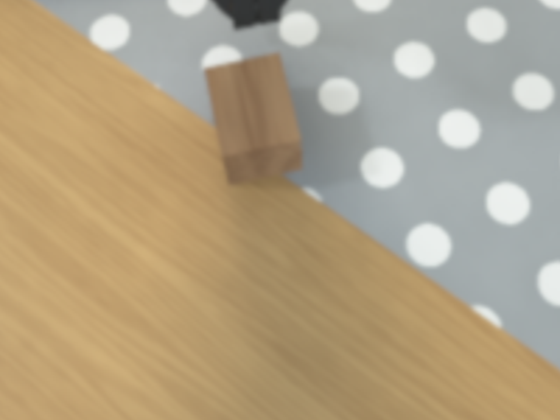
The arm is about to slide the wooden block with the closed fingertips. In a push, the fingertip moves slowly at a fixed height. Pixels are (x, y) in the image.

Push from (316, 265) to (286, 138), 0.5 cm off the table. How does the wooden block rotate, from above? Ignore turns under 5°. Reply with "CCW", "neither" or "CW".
CCW
